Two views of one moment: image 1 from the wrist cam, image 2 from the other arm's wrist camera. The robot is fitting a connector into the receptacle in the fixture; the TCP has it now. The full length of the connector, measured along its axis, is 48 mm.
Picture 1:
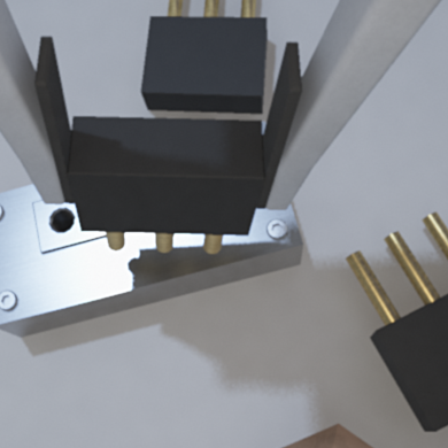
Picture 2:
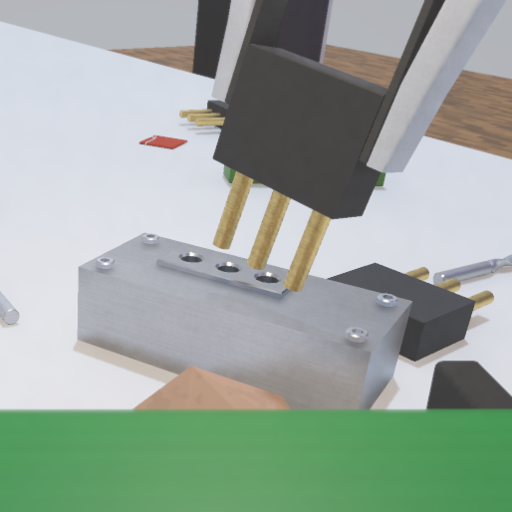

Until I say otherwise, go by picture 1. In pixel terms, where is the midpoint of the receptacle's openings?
(104, 208)

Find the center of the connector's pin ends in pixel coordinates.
(164, 243)

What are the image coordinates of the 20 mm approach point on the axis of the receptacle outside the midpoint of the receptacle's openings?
(86, 184)

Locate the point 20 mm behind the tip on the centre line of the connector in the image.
(165, 209)

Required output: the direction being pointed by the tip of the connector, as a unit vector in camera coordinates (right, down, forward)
[-0.01, 0.48, 0.88]

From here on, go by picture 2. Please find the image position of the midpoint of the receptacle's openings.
(228, 267)

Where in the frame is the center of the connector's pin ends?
(255, 265)

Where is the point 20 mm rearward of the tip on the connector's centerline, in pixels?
(283, 190)

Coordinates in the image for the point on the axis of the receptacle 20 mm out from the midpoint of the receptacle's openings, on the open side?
(237, 198)

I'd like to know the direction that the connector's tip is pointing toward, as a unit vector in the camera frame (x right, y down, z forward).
[-0.24, 0.83, 0.51]

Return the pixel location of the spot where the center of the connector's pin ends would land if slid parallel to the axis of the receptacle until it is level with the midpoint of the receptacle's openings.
(250, 299)

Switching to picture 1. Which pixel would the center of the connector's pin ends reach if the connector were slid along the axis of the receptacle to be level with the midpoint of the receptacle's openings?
(169, 252)

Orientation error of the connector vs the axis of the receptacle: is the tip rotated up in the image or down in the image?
down

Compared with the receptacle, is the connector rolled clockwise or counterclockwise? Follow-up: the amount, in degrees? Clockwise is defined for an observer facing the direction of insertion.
14° clockwise

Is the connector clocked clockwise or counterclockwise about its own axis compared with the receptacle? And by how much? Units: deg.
14° clockwise

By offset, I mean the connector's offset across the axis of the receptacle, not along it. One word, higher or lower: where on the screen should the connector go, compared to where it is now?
higher

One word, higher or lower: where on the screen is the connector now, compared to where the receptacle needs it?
lower

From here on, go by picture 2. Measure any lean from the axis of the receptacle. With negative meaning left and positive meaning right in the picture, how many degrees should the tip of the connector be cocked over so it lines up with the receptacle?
12°

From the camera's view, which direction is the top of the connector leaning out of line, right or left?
Right

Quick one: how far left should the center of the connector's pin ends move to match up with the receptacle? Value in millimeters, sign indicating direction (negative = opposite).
7.0

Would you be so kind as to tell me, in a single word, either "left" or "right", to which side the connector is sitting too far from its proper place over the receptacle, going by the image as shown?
right
